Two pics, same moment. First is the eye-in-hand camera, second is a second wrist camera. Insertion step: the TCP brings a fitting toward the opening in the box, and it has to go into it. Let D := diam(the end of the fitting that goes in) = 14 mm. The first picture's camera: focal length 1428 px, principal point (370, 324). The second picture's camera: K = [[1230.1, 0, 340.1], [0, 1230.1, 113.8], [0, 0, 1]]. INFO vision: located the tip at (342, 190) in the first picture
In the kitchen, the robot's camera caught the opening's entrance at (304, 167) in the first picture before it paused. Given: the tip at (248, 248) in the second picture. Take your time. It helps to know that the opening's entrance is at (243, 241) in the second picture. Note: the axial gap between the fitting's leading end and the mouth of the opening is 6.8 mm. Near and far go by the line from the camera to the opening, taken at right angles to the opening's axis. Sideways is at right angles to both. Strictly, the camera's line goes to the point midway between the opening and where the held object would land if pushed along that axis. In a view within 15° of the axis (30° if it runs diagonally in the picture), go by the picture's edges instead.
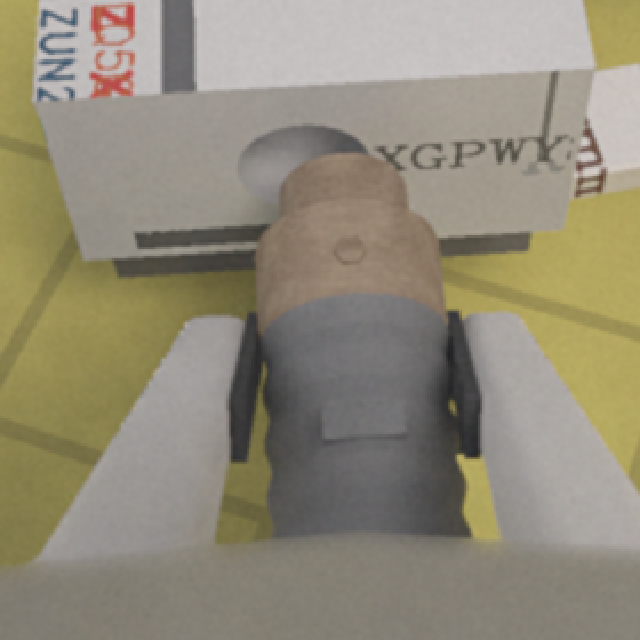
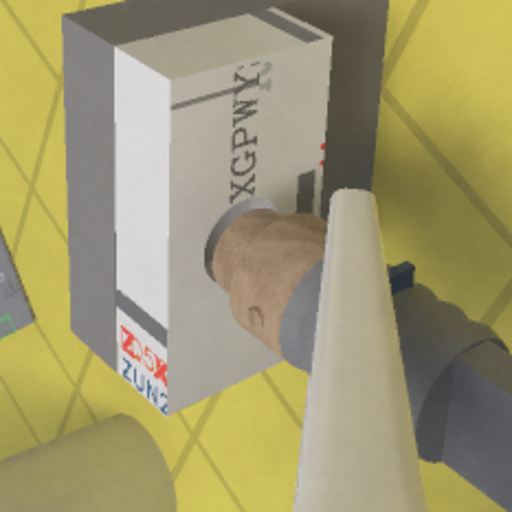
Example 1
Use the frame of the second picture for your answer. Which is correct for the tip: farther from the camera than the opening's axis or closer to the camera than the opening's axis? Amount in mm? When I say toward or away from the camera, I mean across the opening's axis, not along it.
6.0 mm closer
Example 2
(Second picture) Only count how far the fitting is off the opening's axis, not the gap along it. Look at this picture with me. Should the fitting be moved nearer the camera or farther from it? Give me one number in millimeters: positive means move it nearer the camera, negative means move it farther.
-6.0 mm
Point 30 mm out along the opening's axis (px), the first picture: (319, 403)
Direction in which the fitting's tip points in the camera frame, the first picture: [-0.08, -0.86, 0.51]
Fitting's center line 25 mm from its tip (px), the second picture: (362, 329)
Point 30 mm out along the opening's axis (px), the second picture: (374, 334)
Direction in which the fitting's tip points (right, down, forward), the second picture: [-0.67, -0.37, 0.65]
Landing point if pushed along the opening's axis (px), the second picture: (220, 229)
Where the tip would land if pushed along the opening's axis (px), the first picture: (338, 140)
